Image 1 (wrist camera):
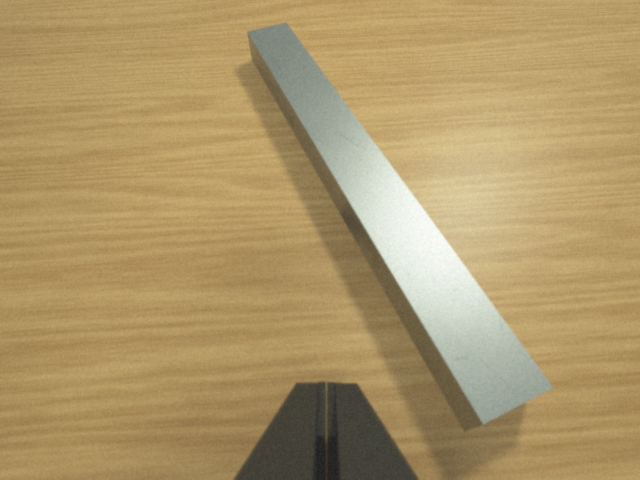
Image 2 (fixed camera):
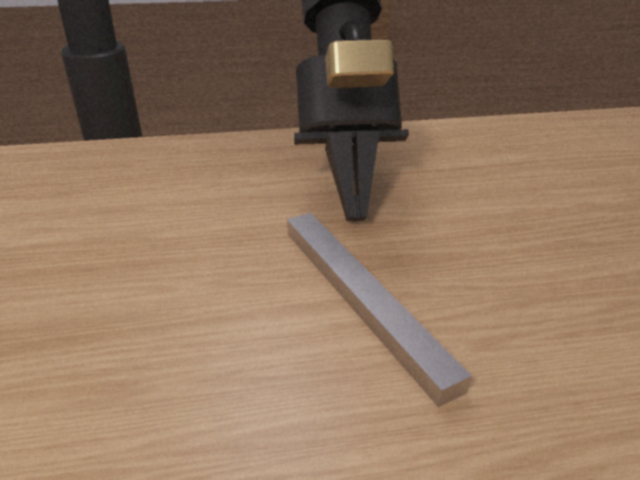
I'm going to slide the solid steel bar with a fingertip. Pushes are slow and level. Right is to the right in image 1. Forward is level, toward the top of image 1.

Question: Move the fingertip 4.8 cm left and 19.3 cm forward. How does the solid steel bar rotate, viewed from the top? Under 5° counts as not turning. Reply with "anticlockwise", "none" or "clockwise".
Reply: none

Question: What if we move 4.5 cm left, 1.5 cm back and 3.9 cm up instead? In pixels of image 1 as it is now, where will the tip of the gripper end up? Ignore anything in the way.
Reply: (26, 471)
